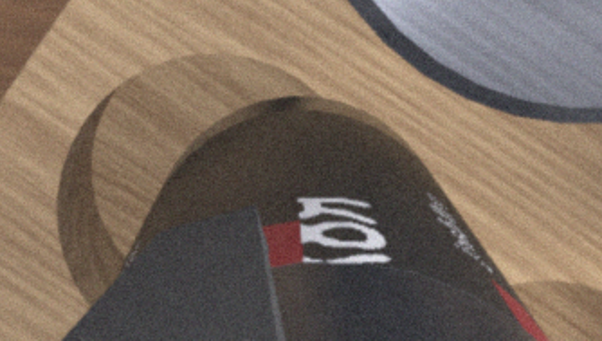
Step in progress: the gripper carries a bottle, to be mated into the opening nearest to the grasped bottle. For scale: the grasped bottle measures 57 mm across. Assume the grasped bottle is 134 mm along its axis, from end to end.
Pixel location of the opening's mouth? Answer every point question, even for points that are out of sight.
[213, 209]
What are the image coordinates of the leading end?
[298, 243]
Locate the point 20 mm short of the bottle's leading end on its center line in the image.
[301, 280]
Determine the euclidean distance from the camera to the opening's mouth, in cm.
18.9 cm
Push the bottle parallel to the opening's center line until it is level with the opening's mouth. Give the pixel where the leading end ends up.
[298, 239]
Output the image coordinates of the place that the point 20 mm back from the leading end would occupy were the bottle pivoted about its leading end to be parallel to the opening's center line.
[299, 285]
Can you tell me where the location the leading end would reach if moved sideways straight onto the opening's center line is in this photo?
[211, 213]
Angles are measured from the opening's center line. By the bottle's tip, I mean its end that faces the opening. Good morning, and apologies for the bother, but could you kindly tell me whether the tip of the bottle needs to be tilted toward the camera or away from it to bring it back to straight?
Toward
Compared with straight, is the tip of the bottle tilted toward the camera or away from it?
The tip is tilted 2.6° away from the camera.
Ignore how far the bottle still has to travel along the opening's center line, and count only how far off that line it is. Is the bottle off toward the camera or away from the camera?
away from the camera
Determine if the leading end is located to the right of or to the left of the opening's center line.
right
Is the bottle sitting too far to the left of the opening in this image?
No
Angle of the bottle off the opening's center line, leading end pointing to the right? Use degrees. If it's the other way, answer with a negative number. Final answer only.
-0.9
